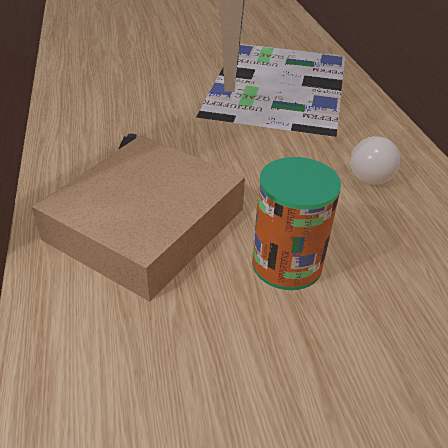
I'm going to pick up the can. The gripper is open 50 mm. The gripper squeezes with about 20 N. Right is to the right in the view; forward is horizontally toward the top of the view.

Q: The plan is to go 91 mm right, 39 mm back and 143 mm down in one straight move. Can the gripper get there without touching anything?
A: No.
